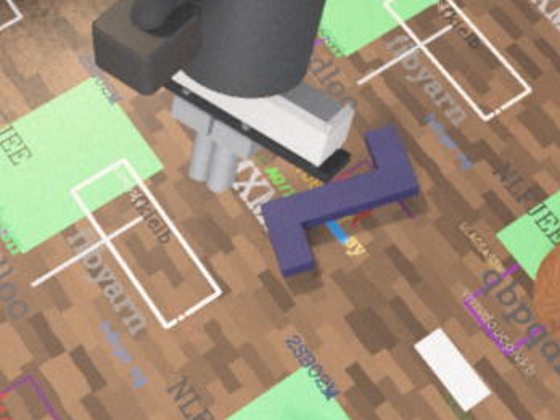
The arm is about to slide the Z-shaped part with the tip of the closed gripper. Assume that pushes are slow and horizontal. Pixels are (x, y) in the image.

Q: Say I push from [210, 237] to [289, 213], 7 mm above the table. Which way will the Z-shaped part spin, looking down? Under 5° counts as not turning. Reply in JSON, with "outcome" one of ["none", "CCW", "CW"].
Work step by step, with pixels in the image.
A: In the image, it goes mostly right.
The center of mass is at [339, 199].
The push's line passes through the center of mass.
Pushing right, through the center of mass, slides it with almost no turn.
Answer: {"outcome": "none"}
